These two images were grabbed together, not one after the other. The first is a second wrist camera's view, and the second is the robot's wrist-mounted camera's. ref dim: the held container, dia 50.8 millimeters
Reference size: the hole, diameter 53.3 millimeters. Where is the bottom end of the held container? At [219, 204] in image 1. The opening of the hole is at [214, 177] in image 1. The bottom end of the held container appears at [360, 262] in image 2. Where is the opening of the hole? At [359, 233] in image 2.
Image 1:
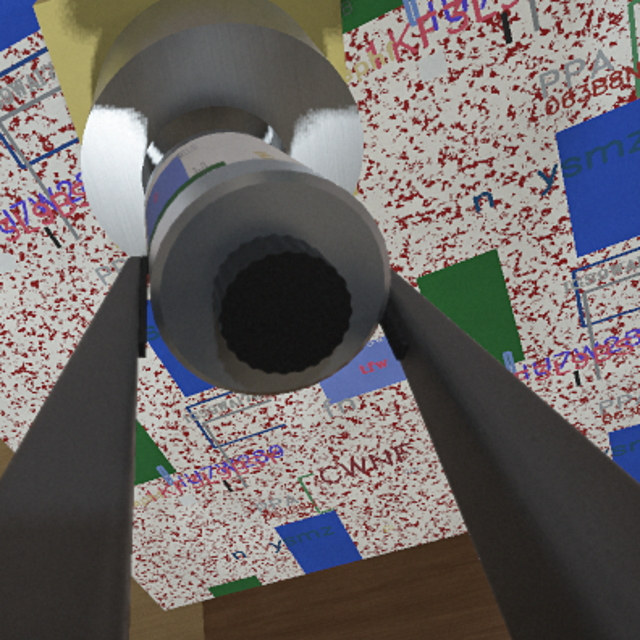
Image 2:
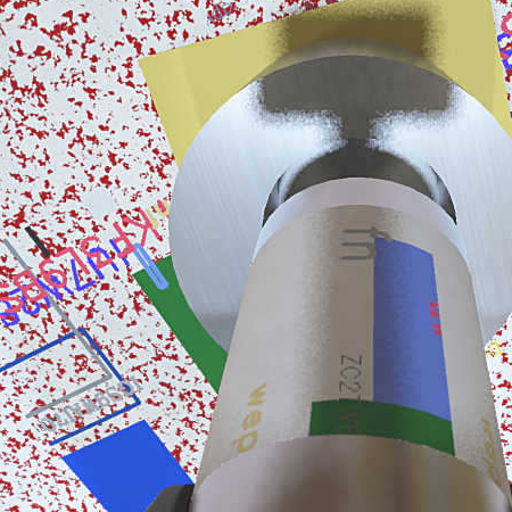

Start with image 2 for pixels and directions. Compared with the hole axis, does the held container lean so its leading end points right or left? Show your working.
Leading end at [360, 262]
50 mm back along its center line: [354, 438]
If it were straight, that would be at [364, 381]
The difference has a component of 12.2 px left
At about 5.74 px/mm, that's 12.2 / 5.74 = 2.1 mm
Its rear end leans asin(2.1 / 50) = 2° that way, so its leading end points right
Answer: right

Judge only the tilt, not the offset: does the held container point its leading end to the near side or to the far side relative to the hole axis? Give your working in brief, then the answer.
If it were straight, the held container would be seen about 24° from end-on
It's seen about 39° from end-on
Its rear end leans 39 - 24 = 15° to the far side, so its leading end points to the near side
Answer: near side
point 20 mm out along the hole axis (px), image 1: [219, 202]
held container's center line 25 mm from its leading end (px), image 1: [230, 223]
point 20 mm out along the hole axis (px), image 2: [360, 263]
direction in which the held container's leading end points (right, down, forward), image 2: [0.03, -0.60, 0.80]
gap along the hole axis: 20.6 mm
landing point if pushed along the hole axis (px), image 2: [359, 232]
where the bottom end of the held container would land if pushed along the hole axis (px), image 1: [214, 178]
